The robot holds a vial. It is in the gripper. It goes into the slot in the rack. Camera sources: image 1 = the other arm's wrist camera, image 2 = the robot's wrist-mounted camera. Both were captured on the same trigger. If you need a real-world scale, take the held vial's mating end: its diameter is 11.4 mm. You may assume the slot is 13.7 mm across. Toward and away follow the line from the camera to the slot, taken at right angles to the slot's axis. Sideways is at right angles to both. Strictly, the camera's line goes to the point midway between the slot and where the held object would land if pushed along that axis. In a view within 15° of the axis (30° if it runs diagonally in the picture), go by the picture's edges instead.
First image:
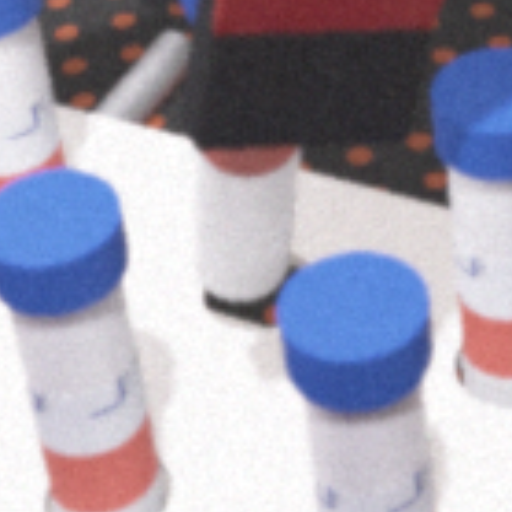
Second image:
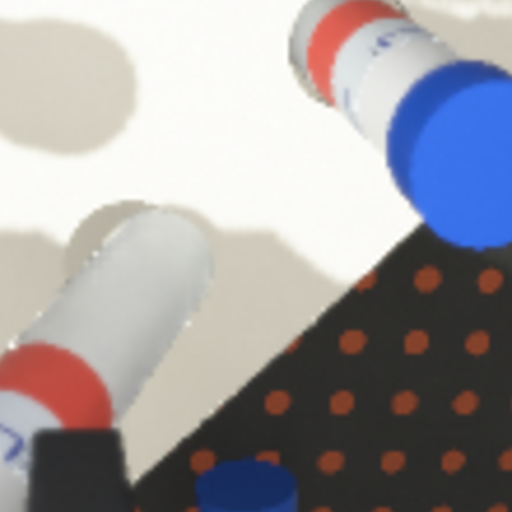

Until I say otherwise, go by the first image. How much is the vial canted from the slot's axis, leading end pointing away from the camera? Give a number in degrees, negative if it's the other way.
25.2

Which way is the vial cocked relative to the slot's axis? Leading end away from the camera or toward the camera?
away

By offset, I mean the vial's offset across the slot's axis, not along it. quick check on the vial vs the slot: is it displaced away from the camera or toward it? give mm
away from the camera, 3 mm

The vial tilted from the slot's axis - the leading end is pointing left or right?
left

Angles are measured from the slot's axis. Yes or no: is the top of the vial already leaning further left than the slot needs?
no

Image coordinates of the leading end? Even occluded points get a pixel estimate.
(241, 257)

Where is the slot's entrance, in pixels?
(259, 288)

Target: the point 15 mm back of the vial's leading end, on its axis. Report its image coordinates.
(243, 204)

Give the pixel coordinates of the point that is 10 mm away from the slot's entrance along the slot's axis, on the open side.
(250, 223)

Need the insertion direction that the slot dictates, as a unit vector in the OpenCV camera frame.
[0.04, 0.85, 0.52]

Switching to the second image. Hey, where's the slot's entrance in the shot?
(127, 261)

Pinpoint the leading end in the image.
(163, 259)

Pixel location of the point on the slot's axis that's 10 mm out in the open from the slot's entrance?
(142, 299)

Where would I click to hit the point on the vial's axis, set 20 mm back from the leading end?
(102, 337)

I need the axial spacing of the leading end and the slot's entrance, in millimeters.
2

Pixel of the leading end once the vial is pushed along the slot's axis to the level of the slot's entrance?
(159, 250)

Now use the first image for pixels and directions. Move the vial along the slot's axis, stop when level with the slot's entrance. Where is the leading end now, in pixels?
(243, 272)
